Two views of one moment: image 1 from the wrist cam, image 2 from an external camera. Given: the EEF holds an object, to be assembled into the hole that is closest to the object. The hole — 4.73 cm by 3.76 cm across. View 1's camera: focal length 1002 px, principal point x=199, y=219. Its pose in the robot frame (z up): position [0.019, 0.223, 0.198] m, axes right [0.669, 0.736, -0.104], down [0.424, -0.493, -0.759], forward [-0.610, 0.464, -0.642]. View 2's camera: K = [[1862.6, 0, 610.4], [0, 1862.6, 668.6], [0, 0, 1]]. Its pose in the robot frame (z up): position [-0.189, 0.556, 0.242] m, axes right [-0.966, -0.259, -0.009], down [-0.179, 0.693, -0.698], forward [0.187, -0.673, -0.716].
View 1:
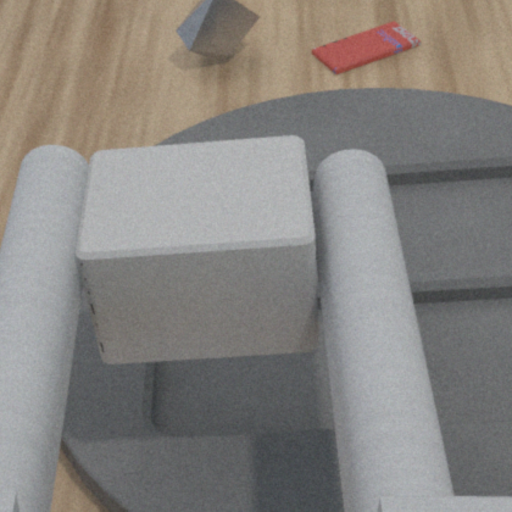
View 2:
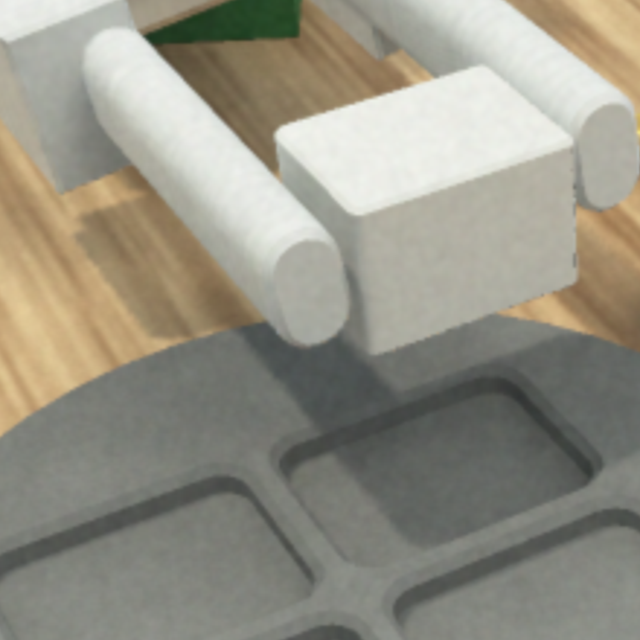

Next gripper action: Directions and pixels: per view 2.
Move the object 3 mm left and 13 mm to the near side. Then push it straight in.

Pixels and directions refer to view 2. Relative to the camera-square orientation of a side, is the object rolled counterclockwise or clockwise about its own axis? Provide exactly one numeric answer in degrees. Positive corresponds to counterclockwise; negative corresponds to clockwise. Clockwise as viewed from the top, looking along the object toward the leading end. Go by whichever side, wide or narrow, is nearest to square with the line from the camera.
25
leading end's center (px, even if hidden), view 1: x=210, y=302
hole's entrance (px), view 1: x=261, y=357
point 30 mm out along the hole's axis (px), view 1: x=251, y=255
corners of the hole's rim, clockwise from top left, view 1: x=157, y=302, x=362, y=289, x=381, y=421, x=148, y=432
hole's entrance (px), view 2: x=435, y=459
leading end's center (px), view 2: x=436, y=279
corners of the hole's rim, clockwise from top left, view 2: x=267, y=447, x=500, y=361, x=606, y=471, x=361, y=570
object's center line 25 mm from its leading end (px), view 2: x=424, y=146
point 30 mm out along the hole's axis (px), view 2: x=421, y=316
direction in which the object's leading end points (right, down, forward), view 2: [0.01, 0.70, 0.72]
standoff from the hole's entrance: 28 mm
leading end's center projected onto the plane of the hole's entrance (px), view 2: x=448, y=412
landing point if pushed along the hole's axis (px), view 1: x=223, y=397
